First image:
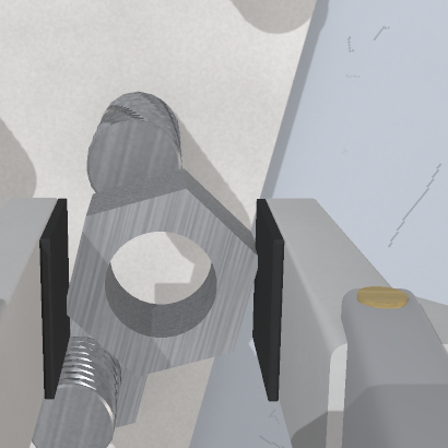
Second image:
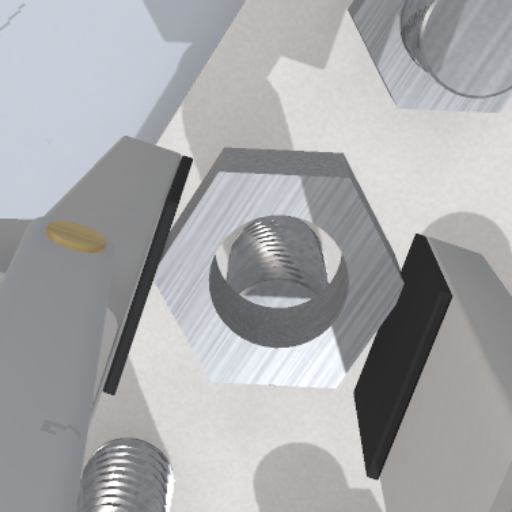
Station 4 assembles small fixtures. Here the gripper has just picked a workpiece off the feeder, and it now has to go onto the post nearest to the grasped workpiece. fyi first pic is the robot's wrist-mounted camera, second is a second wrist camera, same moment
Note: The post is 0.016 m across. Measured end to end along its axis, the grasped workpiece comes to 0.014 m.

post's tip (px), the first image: (133, 167)
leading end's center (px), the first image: (160, 256)
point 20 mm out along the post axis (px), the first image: (129, 197)
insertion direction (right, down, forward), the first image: [0.03, -0.24, 0.97]
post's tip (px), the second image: (277, 334)
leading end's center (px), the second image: (278, 247)
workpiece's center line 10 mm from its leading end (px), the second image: (278, 272)
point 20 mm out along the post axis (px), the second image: (277, 397)
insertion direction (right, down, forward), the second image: [0.03, -0.24, 0.97]
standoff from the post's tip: 5.5 mm
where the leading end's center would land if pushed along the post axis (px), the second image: (278, 235)
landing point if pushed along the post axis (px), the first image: (161, 246)

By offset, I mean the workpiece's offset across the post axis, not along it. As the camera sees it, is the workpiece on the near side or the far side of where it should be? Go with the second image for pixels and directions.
the near side

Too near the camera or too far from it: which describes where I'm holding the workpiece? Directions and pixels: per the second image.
Too near the camera.
